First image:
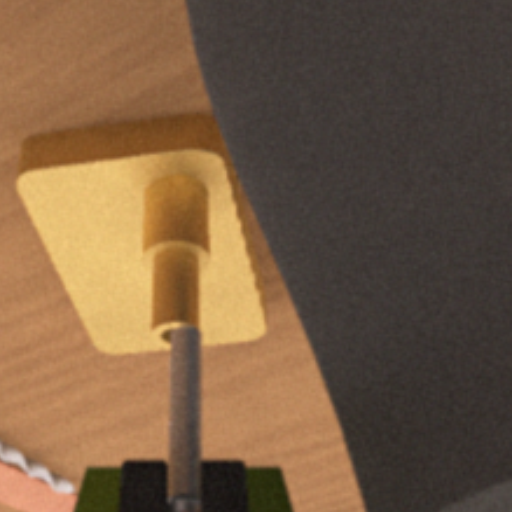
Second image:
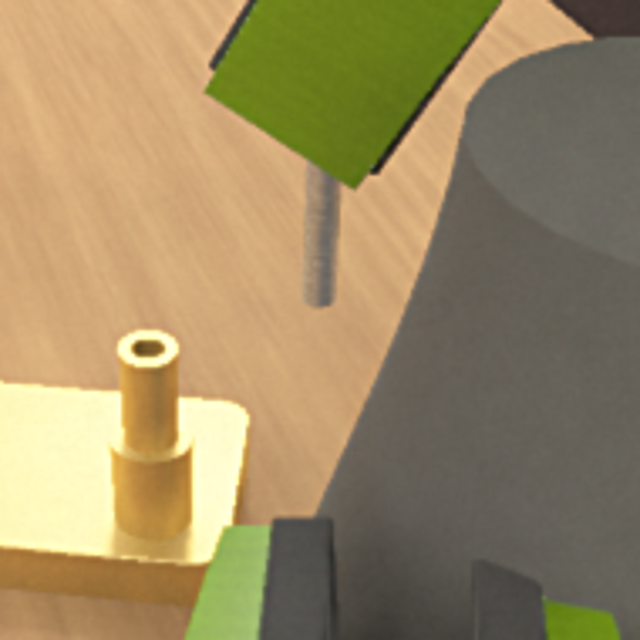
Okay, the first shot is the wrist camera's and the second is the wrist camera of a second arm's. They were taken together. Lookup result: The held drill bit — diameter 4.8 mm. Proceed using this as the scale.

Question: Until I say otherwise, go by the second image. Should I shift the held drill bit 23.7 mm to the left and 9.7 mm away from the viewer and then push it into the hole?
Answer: Yes. It's already straight, so go ahead.
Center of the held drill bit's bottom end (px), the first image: [186, 331]
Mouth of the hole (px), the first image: [175, 336]
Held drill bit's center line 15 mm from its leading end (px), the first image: [185, 421]
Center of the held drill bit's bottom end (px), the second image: [318, 300]
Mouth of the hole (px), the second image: [147, 348]
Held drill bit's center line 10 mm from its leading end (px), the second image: [321, 237]
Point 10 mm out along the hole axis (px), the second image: [146, 290]
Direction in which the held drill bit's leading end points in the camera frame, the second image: [-0.07, 0.86, 0.50]
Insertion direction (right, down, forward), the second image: [-0.07, 0.86, 0.51]
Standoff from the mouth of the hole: 15.3 mm
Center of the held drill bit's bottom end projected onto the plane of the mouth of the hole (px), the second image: [314, 390]
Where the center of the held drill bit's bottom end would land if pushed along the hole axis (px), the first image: [186, 249]
